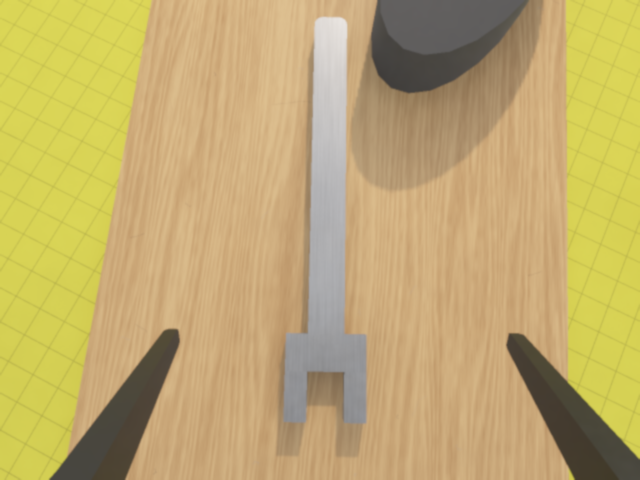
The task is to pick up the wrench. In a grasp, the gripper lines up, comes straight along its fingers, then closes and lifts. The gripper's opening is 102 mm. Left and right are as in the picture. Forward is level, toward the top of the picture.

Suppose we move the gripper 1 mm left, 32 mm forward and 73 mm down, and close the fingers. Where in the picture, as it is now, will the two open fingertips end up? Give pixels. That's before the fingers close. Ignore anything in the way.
[225, 262] and [436, 265]

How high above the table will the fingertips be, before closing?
15 mm

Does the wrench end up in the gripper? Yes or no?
No

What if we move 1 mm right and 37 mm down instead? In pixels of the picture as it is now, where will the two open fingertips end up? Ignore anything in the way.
[209, 332] and [469, 335]

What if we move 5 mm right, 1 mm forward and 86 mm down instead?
[240, 329] and [444, 331]

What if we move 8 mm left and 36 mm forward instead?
[160, 221] and [473, 226]
